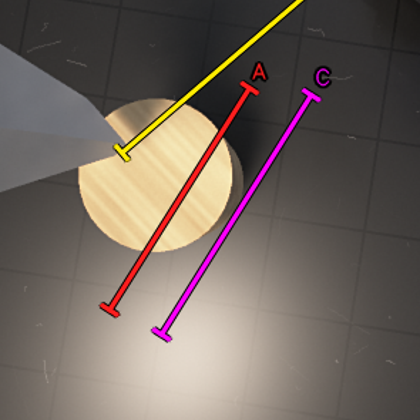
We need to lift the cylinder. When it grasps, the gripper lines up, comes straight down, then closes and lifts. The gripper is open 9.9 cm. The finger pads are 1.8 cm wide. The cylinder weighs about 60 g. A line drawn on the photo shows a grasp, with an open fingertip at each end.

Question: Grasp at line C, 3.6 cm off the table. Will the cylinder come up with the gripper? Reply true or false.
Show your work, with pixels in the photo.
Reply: Open fingertips: (161, 334) and (311, 95)
Way in: clear.
The fingers overlap it by 2.2 cm from their tips.
They meet a corner or a slope.
That's too steep for friction to hold.
Answer: false
